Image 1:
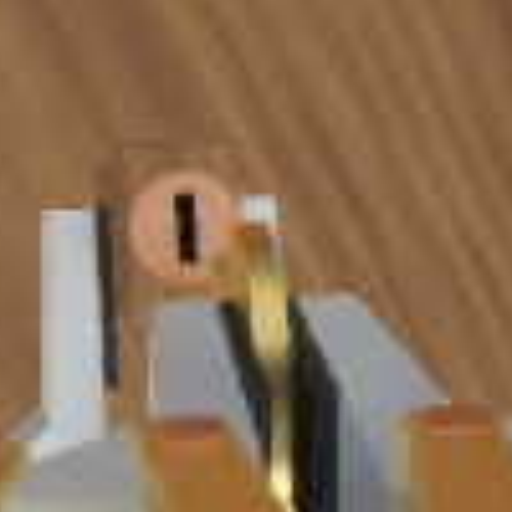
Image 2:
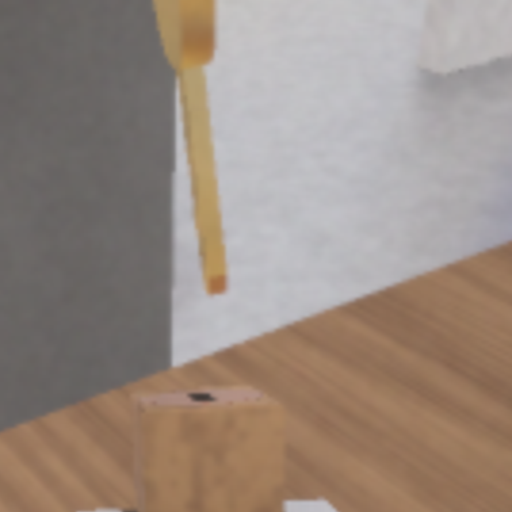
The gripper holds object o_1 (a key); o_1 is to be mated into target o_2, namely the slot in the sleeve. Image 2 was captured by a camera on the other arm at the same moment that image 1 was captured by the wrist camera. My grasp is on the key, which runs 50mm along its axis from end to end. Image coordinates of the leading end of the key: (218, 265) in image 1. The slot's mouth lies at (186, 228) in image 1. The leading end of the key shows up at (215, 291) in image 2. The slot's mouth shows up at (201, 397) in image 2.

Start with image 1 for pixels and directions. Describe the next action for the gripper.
Tilt the key's tail end 6.5 degrees to the right and 18.1 degrees toward the top of the picture, pivoting on its leading end. Shift the key 1.5 mm to the left and 5.4 mm toward the top of the picture. Then guide it straight in.
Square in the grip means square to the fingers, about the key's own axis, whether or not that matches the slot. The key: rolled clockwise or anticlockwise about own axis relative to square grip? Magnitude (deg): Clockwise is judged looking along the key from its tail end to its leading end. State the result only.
0.0 degrees
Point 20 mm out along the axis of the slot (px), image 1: (220, 215)
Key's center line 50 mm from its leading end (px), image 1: (272, 420)
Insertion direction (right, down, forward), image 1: [-0.06, -0.02, 1.00]
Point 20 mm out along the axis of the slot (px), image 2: (197, 219)
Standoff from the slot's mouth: 12.1 mm
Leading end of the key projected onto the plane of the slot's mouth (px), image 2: (217, 401)
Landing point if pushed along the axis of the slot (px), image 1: (198, 270)
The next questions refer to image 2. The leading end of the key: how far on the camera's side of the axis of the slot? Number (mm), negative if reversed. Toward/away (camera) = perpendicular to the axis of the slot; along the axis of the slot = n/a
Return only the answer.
+5.3
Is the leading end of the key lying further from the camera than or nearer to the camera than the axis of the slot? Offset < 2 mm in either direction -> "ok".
Nearer
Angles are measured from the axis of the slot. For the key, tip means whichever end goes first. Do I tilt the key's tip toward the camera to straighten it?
Yes.
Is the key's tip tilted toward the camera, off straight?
No.
